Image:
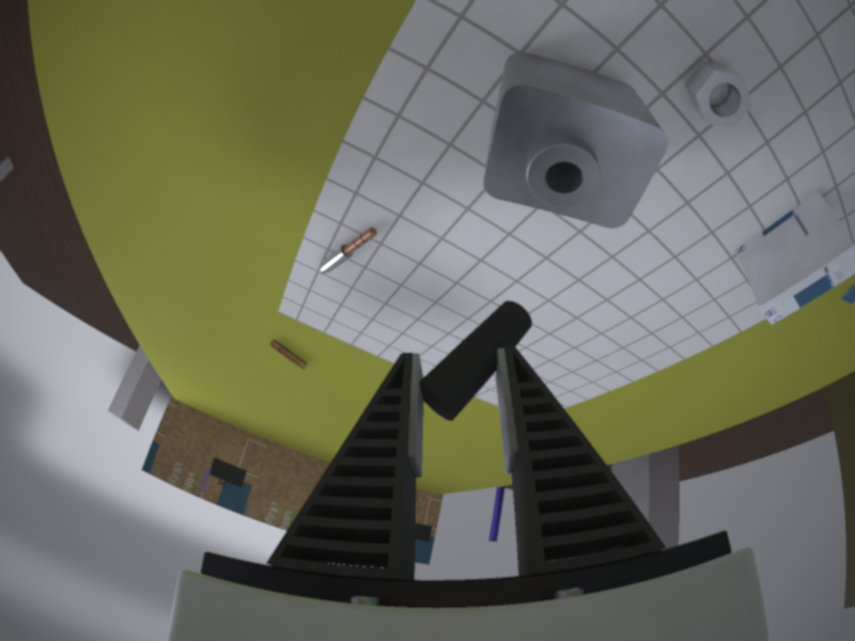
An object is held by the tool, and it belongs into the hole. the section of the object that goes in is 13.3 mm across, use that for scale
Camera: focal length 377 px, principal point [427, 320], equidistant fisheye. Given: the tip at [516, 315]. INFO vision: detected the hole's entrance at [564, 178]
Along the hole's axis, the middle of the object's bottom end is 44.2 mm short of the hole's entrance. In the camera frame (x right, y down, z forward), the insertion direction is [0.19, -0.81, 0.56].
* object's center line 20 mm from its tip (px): [477, 358]
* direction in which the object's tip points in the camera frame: [0.68, -0.62, 0.40]
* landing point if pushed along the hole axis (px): [521, 224]
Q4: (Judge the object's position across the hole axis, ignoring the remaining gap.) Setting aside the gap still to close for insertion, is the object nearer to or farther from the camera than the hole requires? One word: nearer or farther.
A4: farther
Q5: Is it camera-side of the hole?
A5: No.
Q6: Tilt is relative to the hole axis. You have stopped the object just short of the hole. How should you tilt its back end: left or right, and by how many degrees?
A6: Right, 31°
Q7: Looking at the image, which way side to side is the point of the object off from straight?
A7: Right
